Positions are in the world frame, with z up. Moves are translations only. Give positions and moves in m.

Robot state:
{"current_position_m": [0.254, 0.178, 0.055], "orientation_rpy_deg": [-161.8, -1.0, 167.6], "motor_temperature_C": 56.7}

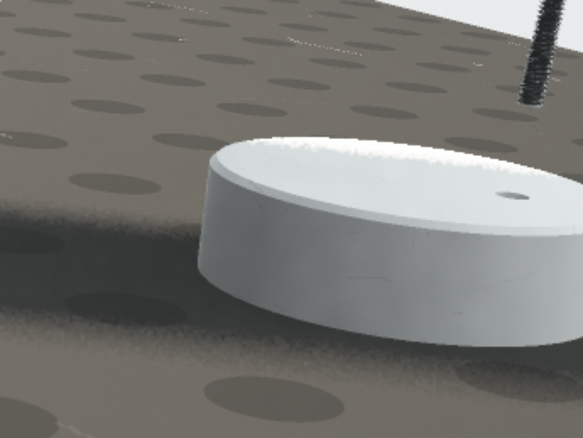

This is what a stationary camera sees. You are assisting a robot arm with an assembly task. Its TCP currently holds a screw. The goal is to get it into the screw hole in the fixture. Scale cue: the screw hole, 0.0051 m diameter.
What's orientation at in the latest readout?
[-161.8, -1.0, 167.6]
